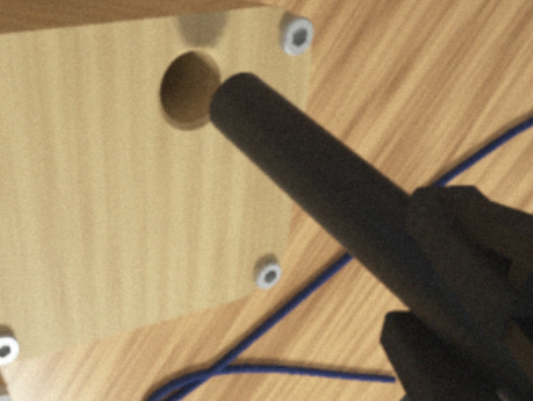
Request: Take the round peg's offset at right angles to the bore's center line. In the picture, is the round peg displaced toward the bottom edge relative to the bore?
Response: No
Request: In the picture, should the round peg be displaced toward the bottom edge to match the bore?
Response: Yes
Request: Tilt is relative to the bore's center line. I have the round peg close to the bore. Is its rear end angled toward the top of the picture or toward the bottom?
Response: Bottom
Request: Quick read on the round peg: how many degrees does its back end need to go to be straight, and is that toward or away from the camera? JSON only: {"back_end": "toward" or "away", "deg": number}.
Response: {"back_end": "toward", "deg": 6}
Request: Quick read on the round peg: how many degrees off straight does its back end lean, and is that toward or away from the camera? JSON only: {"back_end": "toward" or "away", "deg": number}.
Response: {"back_end": "away", "deg": 6}
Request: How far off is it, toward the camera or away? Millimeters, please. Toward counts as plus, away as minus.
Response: -1.7 mm
